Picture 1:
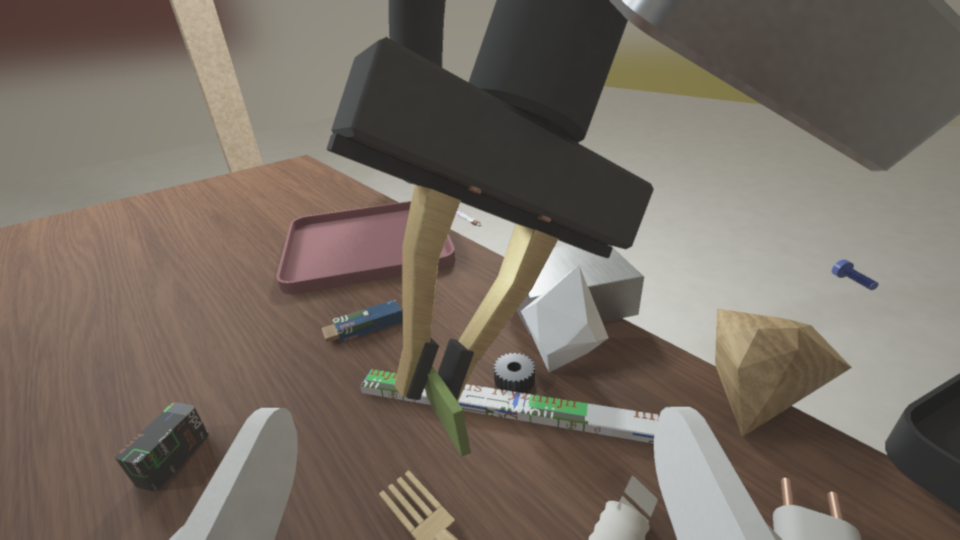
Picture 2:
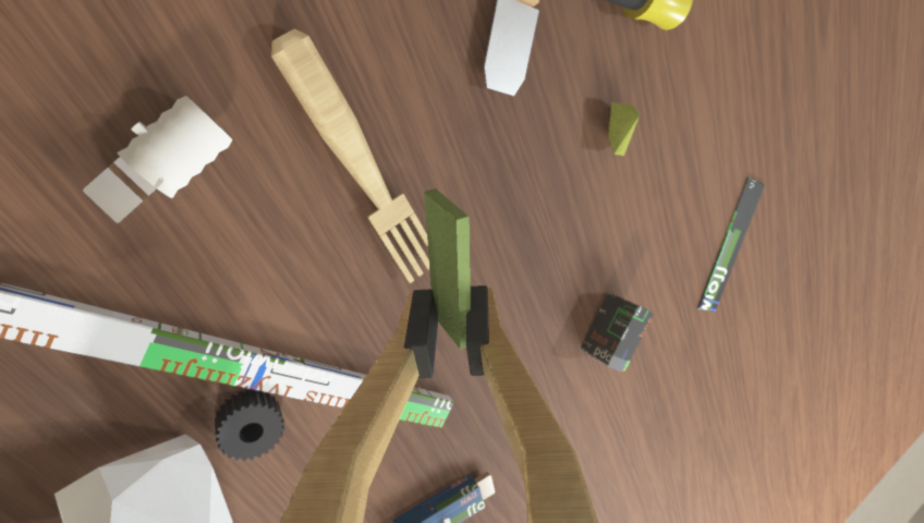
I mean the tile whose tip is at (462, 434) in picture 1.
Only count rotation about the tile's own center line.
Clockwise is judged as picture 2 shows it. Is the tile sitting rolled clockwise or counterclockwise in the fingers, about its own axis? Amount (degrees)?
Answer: 31° counterclockwise
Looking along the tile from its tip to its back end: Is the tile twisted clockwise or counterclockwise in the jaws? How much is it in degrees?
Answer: 31° counterclockwise
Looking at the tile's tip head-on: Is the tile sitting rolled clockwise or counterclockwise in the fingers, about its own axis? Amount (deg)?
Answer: 31° counterclockwise
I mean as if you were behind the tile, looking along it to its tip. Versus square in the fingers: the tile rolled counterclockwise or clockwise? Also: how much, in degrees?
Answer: 31° clockwise
